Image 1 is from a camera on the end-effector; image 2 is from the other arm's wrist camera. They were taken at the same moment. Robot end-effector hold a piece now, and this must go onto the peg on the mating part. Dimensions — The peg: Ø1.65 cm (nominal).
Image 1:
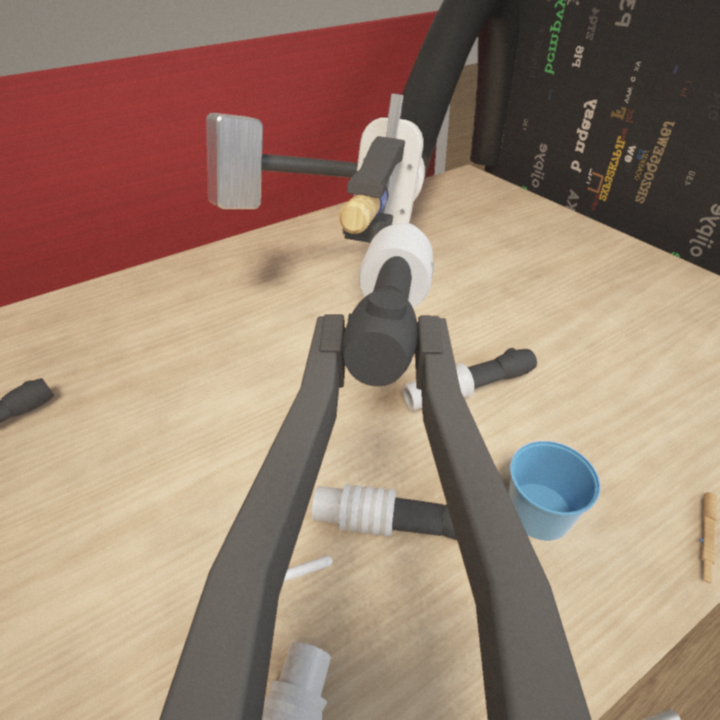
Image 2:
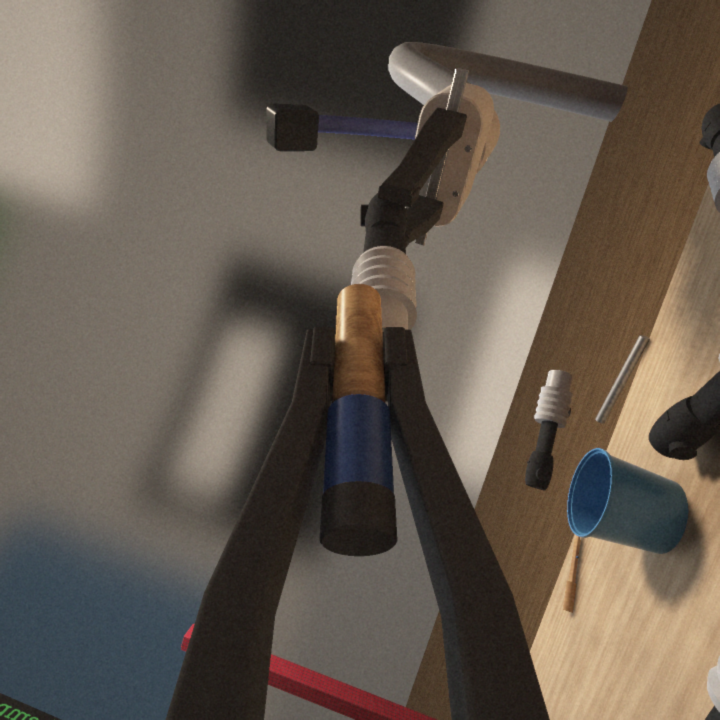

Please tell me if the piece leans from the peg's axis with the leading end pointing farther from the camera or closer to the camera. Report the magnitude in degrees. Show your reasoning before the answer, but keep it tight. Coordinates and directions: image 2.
Leading end at (380, 346)
50 mm back along its center line: (383, 276)
If it were straight, that would be at (377, 275)
The difference has a component of 1.1 px farther from the camera
At about 1.61 px/mm, that's 1.1 / 1.61 = 0.7 mm
Its tail end leans asin(0.7 / 50) = 1° that way, so its leading end points closer to the camera
Answer: 1° closer
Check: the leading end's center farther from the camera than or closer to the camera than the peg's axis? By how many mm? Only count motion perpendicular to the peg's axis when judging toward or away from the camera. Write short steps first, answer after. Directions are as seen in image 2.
Image 2: leading end at (380, 346), peg at (359, 297)
Image 1: leading end at (402, 245), peg at (353, 218)
Let g be the gap along the axis, d the offset away from image 2's camera, and s the offset to the right in image 2
s ≈ 8.2 mm
In image 2 it looks -20.9 mm out along the axis: 0.64 g - 0.77 d + 0.03 s = -20.9
In image 1 it looks 28.0 mm across the axis (right is positive): 0.83 d + 0.56 s = 28.0
Solving: g = 0.9 mm, d = 28.2 mm
Answer: 28.2 mm farther
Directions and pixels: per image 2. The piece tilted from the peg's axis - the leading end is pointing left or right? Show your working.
Leading end at (380, 346)
50 mm back along its center line: (383, 276)
If it were straight, that would be at (377, 275)
The difference has a component of 5.8 px right
At about 2.0 px/mm, that's 5.8 / 2.0 = 2.9 mm
Its tail end leans asin(2.9 / 50) = 3° that way, so its leading end points left
Answer: left
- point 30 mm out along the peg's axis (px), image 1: (342, 229)
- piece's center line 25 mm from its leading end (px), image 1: (399, 260)
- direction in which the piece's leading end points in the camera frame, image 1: [0.15, -0.49, 0.86]
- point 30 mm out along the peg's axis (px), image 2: (359, 251)
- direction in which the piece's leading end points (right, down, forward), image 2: [-0.06, 0.72, -0.69]
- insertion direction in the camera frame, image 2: [-0.01, 0.73, -0.68]
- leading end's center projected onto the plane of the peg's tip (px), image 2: (380, 348)
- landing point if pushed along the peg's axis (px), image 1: (402, 244)
